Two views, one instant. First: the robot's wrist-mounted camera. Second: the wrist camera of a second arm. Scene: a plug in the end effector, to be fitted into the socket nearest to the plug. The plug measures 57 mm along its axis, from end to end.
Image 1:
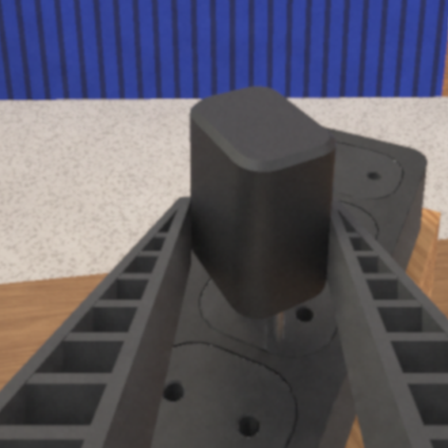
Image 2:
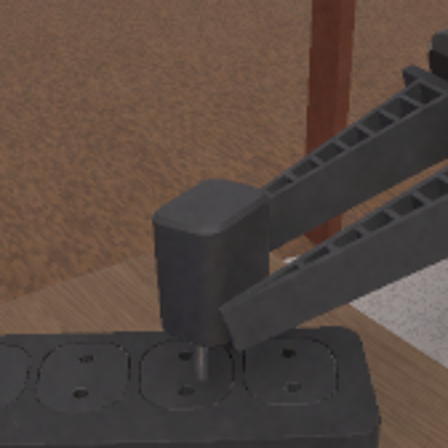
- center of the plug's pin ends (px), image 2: (219, 362)

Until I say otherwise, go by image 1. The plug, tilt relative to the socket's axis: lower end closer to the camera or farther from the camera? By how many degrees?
1° closer

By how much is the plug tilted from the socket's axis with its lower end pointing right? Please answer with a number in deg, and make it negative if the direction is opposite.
-1

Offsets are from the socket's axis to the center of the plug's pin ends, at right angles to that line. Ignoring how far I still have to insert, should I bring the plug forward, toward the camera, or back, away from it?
I should bring it back.

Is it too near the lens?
Yes

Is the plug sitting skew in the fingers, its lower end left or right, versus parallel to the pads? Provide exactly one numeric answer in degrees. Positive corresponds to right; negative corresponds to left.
-2
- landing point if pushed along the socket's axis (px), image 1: (253, 331)

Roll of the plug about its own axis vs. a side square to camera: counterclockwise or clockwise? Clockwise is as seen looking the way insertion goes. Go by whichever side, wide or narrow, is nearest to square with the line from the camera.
counterclockwise
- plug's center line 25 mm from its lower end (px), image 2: (215, 295)
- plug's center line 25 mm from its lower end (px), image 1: (256, 237)
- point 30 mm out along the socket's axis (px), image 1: (273, 207)
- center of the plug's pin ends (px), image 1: (253, 320)
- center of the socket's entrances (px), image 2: (186, 372)

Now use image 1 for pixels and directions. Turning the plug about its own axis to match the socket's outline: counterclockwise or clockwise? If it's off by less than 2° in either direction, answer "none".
counterclockwise
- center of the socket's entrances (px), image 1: (271, 301)
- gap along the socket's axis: 0.0036 m

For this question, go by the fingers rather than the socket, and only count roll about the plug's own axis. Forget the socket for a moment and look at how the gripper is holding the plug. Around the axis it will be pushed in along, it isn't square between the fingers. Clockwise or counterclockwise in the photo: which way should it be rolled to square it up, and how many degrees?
clockwise, 31 degrees
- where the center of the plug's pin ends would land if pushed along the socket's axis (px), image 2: (219, 371)
